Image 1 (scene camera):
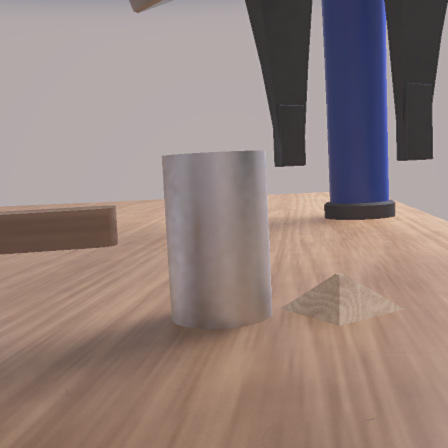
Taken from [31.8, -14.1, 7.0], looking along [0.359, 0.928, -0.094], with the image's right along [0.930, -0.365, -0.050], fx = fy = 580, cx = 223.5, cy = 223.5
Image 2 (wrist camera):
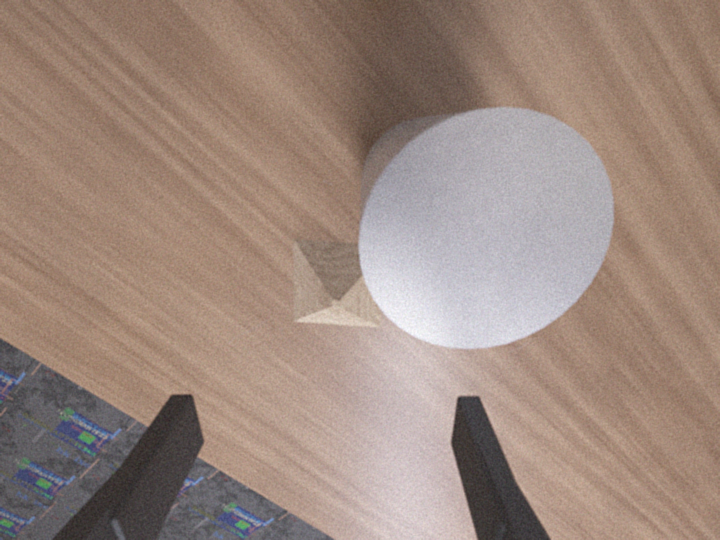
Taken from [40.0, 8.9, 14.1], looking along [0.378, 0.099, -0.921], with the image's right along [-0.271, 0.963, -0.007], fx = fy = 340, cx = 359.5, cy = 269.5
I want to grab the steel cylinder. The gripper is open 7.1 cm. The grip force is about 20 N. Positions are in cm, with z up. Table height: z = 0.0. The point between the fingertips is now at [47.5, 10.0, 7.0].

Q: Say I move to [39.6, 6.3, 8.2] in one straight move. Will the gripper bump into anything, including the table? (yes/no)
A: yes
